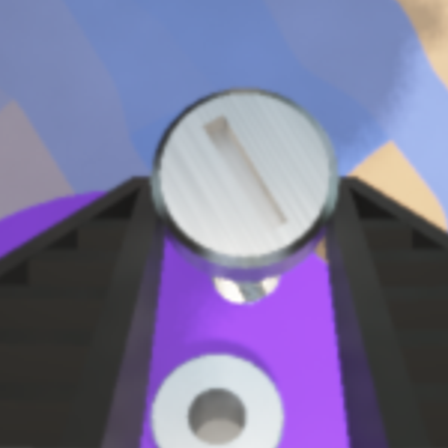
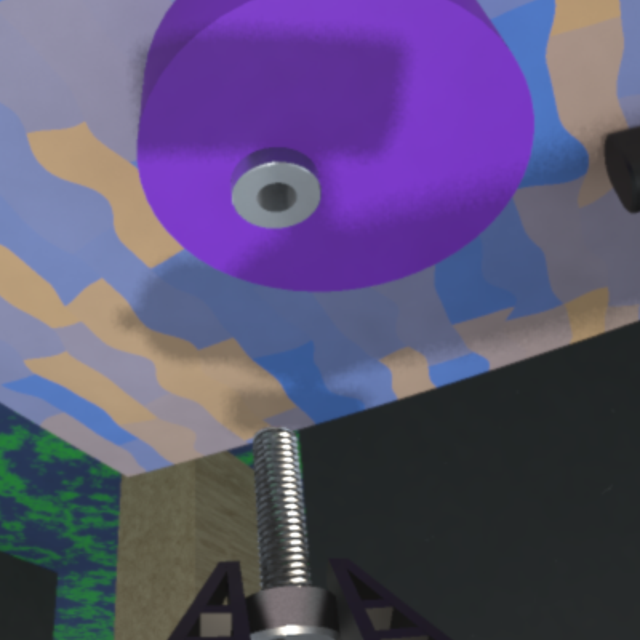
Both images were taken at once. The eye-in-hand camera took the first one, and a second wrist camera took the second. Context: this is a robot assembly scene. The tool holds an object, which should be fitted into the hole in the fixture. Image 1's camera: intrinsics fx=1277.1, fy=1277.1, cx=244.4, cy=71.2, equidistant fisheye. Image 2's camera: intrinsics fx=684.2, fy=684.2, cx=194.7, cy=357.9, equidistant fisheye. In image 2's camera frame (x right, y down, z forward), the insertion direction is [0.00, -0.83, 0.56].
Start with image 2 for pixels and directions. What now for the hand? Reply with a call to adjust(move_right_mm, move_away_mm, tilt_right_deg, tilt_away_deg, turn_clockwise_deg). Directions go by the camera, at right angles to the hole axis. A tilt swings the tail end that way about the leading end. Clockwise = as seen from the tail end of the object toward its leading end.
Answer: adjust(5.9, -3.8, -1, 8, 0)
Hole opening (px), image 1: [217, 416]
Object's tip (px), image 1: [245, 268]
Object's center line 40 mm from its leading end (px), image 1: [244, 192]
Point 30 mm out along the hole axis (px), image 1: [213, 376]
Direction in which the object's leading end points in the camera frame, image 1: [0.00, 0.35, 0.94]
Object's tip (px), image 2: [274, 437]
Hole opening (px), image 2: [276, 197]
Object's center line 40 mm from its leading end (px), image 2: [287, 610]
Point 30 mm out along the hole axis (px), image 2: [286, 280]
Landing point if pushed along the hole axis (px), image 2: [256, 209]
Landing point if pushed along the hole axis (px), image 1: [245, 392]
